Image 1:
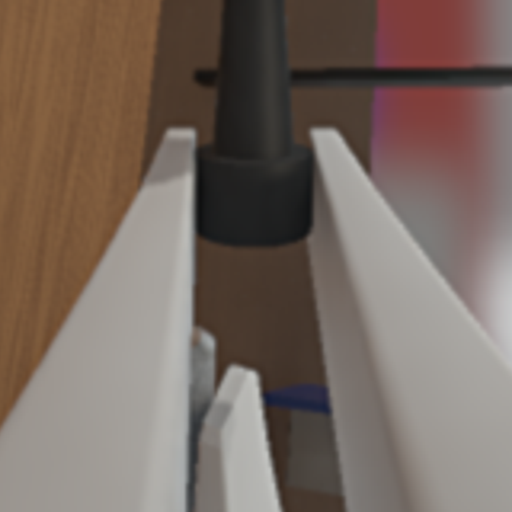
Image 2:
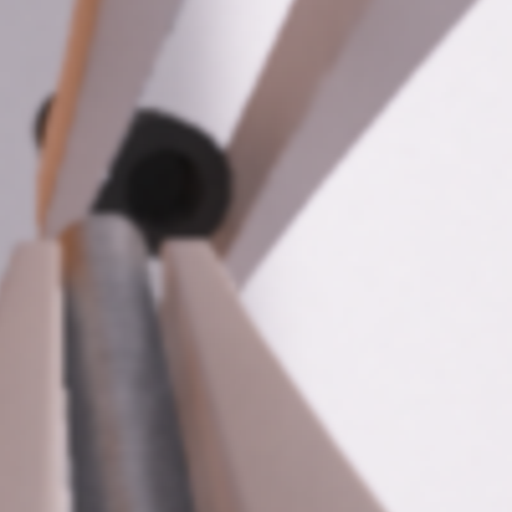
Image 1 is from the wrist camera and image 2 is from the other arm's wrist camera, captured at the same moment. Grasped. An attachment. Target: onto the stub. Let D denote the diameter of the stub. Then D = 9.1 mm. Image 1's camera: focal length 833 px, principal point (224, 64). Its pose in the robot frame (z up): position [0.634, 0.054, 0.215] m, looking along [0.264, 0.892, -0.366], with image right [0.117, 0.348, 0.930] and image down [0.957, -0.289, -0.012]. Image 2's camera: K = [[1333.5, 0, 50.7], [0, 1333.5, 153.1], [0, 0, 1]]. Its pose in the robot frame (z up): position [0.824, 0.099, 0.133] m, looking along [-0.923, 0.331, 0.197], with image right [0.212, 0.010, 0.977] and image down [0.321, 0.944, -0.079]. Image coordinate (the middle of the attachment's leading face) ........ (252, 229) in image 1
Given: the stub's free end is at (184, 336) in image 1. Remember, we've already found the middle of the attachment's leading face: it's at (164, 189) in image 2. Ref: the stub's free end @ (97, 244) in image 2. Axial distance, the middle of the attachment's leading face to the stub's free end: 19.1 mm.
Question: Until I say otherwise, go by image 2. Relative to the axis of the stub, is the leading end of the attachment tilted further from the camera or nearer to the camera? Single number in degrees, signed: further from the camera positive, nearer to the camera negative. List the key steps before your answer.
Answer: Leading end at (164, 189)
20 mm back along its center line: (127, 163)
If it were straight, that would be at (146, 117)
The difference has a component of 37.8 px further from the camera
At about 7.01 px/mm, that's 37.8 / 7.01 = 5.4 mm
Its rear end leans asin(5.4 / 20) = 16° that way, so its leading end points nearer to the camera
Answer: -16
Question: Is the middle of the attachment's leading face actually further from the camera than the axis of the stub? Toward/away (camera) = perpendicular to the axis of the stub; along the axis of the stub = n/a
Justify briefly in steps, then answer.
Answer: Image 2: leading end at (164, 189), stub at (97, 244)
Image 1: leading end at (252, 229), stub at (184, 336)
Let g be the gap along the axis, d the offset away from image 2's camera, and s the offset to the right in image 2
s ≈ 8.1 mm
In image 2 it looks 5.2 mm out along the axis: 0.5 g - 0.87 d + 0.05 s = 5.2
In image 1 it looks 13.9 mm out along the axis: 0.73 g + 0.56 d - 0.39 s = 13.9
Solving: g = 19.2 mm, d = 5.5 mm
Answer: Yes
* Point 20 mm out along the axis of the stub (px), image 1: (182, 225)
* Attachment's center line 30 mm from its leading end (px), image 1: (253, 14)
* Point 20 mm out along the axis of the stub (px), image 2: (85, 157)
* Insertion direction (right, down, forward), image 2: [0.04, 0.43, -0.90]
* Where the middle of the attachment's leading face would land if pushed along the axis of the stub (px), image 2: (186, 275)
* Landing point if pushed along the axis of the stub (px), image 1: (249, 335)
